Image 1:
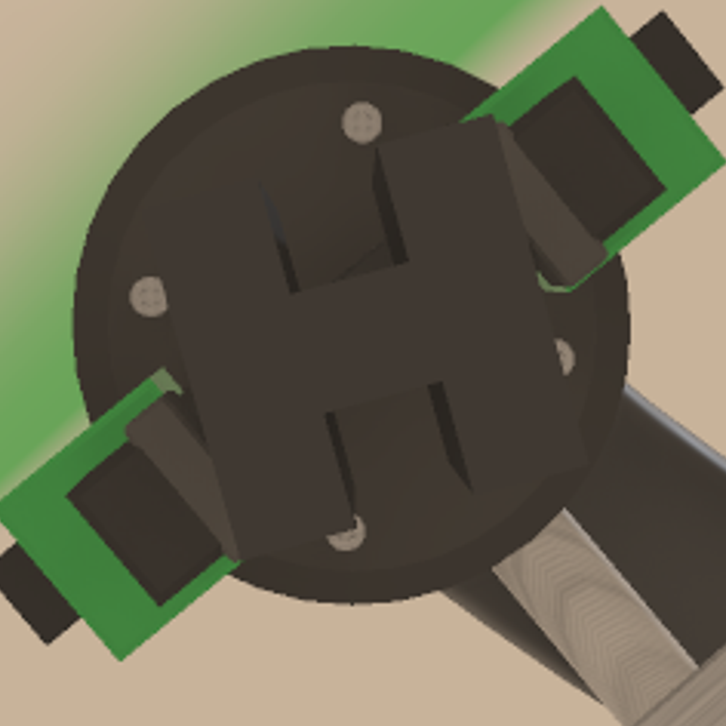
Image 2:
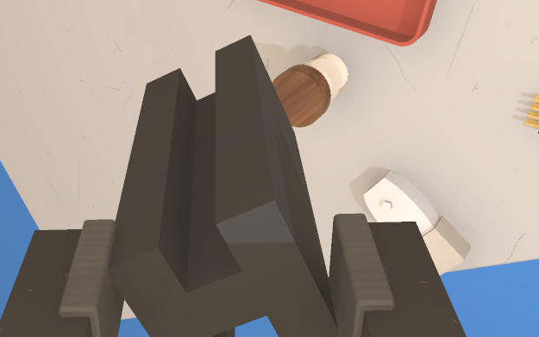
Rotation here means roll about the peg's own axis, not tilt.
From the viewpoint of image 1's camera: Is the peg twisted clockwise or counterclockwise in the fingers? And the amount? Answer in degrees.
Clockwise, 24.0°
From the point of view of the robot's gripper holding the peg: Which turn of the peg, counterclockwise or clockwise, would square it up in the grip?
Clockwise
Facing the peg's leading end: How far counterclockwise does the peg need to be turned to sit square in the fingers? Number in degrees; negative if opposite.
+24.0
